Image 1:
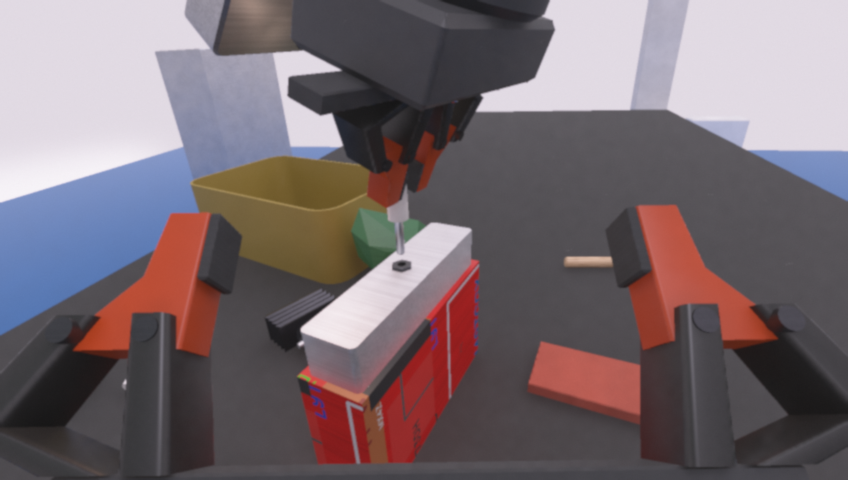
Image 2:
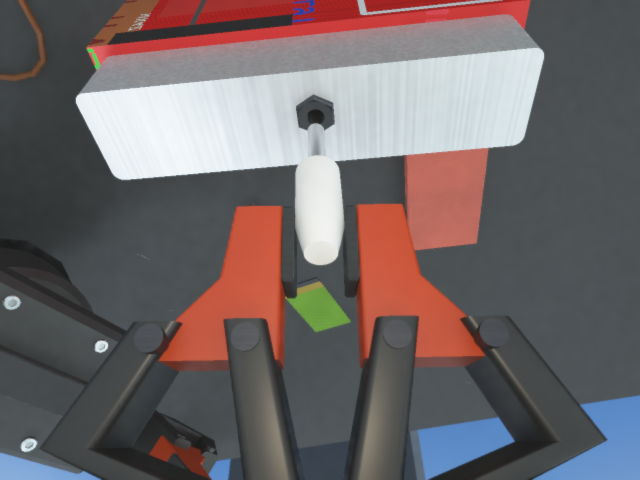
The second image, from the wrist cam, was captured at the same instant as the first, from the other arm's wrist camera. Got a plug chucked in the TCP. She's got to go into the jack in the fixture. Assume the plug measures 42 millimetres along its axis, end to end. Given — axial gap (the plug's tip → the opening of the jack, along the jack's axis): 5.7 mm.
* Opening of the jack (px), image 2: (315, 117)
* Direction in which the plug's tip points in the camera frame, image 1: [0.04, 0.91, 0.42]
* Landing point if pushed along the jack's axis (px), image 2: (315, 117)
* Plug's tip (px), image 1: (400, 253)
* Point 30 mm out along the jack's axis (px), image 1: (397, 205)
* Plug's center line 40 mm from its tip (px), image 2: (320, 246)
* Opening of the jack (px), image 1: (401, 264)
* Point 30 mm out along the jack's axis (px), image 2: (316, 192)
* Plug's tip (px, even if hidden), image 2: (315, 129)
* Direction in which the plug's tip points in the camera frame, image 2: [-0.03, -0.70, 0.71]
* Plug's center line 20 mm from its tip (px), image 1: (398, 214)
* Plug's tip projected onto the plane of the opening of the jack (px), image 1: (401, 264)

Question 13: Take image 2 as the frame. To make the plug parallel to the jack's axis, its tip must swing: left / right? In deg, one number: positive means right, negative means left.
+1
